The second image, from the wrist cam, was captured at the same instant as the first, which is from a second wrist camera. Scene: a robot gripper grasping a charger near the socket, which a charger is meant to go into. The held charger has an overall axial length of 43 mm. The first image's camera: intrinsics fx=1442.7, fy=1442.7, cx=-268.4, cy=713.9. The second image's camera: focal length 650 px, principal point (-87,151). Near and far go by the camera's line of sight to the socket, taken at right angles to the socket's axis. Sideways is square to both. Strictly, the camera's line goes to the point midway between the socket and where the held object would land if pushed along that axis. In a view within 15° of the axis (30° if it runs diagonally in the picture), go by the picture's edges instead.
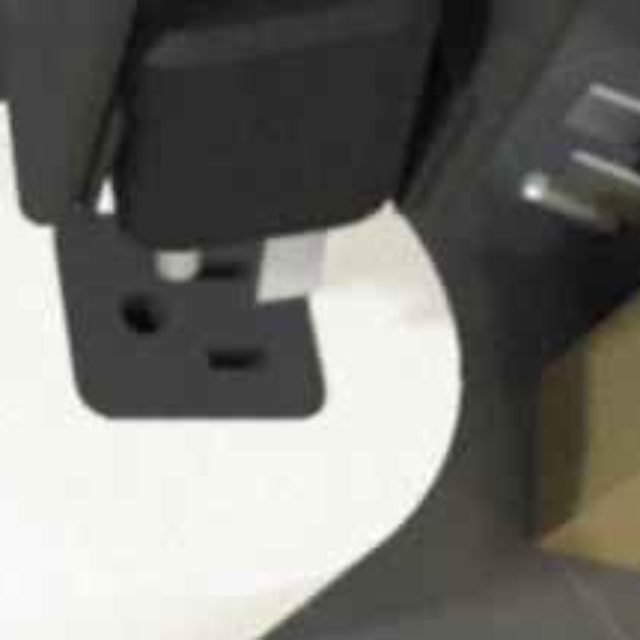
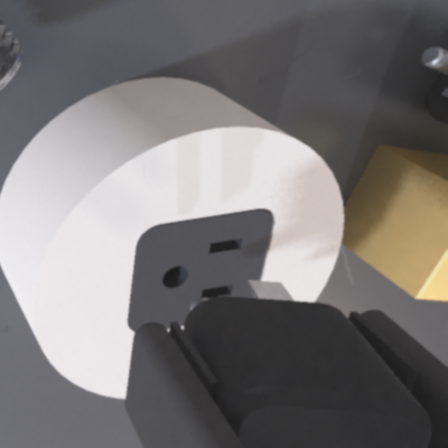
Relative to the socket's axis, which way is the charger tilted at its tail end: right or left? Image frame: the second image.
Left
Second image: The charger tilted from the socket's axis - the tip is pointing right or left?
Right
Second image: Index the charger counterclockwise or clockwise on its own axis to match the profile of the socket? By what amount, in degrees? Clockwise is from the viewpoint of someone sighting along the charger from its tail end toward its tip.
3° counterclockwise
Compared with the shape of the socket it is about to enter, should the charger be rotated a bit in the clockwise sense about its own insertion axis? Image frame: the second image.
No
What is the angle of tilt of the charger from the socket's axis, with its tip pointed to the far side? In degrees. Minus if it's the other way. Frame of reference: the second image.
18
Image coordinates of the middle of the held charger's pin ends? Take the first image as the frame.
(230,258)
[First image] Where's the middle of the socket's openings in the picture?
(189,313)
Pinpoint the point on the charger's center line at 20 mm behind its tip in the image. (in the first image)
(245,125)
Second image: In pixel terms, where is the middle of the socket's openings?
(199,273)
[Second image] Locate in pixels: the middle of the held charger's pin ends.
(231,308)
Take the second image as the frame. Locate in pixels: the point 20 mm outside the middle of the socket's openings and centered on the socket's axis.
(257,335)
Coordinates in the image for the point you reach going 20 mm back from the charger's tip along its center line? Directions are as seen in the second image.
(266,371)
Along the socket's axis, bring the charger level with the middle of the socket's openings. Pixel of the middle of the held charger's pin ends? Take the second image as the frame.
(199,274)
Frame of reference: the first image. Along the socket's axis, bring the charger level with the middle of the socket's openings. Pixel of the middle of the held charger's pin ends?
(190,315)
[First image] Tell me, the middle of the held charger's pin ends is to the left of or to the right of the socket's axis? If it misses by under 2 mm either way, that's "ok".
ok
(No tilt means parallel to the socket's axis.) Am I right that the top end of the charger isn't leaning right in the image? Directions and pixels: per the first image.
Yes
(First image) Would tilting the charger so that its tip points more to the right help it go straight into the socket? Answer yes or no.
no
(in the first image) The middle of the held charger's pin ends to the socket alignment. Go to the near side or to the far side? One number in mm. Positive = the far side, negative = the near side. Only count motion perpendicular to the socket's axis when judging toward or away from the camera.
0
